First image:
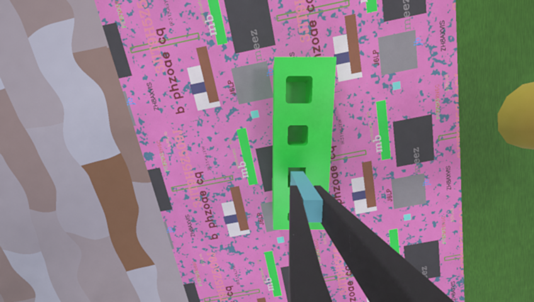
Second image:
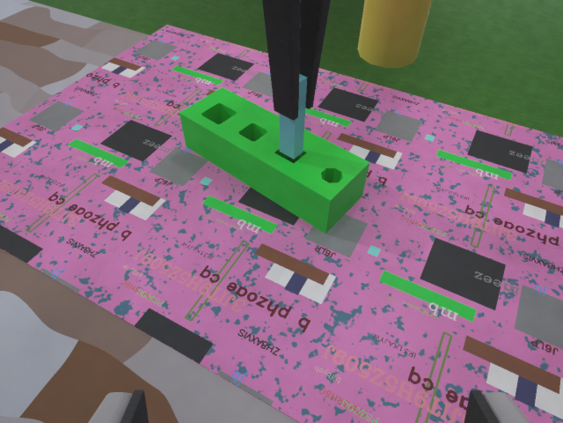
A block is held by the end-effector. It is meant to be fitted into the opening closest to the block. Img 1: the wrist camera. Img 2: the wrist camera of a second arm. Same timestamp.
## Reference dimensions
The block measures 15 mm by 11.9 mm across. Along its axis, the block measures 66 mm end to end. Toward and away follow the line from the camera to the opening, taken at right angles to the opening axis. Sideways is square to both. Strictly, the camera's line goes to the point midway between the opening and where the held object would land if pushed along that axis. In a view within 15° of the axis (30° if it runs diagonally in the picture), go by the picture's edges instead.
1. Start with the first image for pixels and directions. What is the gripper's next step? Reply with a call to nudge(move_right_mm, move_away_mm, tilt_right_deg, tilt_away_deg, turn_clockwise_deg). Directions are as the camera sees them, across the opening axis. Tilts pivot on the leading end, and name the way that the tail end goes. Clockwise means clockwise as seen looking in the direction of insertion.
nudge(0.6, -0.5, 0, 0, 0)
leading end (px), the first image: [296, 178]
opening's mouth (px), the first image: [296, 177]
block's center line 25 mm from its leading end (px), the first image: [301, 188]
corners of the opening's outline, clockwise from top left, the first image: [288, 167], [305, 167], [305, 187], [287, 187]
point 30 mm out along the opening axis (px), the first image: [302, 188]
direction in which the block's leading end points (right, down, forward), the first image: [0.00, -0.16, 0.99]
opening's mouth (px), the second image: [290, 152]
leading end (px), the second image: [291, 151]
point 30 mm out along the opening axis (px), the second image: [291, 122]
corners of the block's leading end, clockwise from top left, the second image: [279, 151], [288, 144], [303, 151], [293, 159]
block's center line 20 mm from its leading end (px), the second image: [291, 131]
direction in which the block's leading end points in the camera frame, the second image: [-0.01, 0.67, 0.75]
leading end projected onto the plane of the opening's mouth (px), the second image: [291, 153]
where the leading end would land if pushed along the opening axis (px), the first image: [296, 178]
